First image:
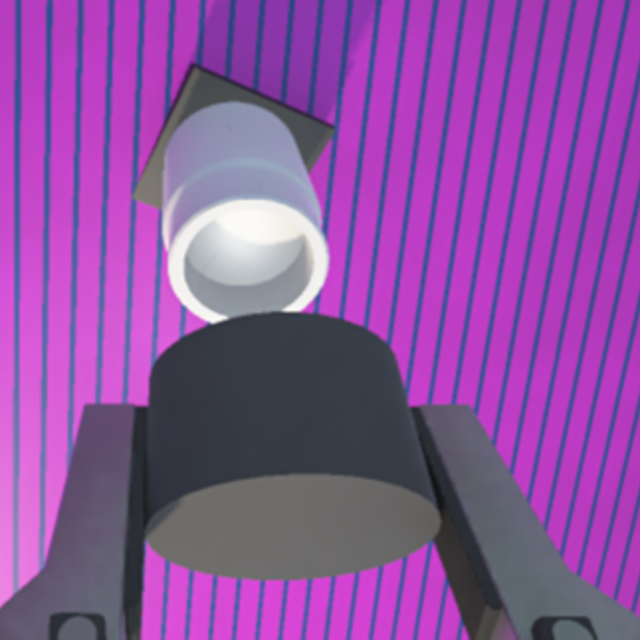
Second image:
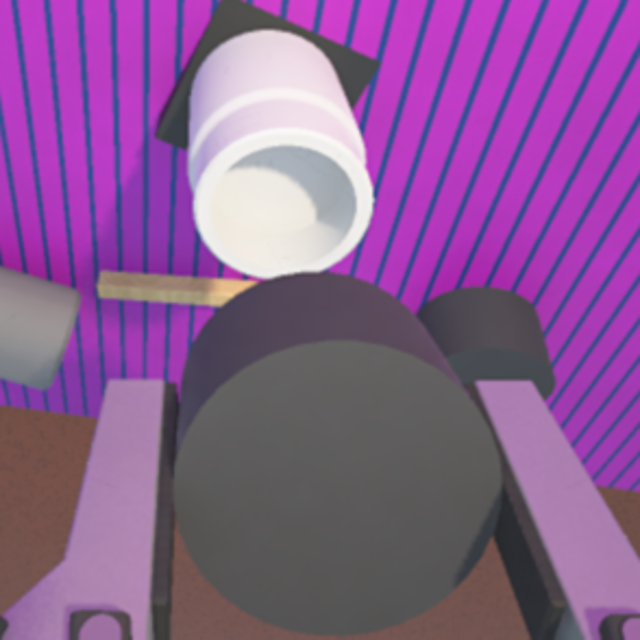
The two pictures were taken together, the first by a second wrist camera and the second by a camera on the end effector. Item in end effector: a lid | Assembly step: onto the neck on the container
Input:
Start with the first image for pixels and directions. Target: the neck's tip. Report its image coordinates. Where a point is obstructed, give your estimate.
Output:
x=248, y=267

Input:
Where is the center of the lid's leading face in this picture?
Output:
x=271, y=382

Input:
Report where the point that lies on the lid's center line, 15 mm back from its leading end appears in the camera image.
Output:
x=281, y=464

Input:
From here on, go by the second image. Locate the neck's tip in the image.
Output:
x=283, y=209

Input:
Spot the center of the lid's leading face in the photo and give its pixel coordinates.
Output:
x=311, y=395

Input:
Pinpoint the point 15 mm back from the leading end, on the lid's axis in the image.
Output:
x=324, y=446

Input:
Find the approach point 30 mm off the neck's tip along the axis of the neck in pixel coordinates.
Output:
x=298, y=297

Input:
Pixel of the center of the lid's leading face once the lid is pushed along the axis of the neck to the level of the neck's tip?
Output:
x=285, y=236

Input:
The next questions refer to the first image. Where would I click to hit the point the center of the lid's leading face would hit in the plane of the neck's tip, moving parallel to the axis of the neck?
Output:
x=246, y=242

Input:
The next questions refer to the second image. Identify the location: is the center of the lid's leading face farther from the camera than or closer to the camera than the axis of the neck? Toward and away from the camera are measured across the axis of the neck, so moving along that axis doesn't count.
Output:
farther

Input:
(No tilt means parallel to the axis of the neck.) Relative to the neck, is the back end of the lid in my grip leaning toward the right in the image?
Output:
Yes

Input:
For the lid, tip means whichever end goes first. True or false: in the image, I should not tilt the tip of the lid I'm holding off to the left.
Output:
True

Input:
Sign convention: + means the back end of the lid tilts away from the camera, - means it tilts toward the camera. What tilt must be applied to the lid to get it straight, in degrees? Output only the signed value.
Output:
+17

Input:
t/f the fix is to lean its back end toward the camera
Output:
false
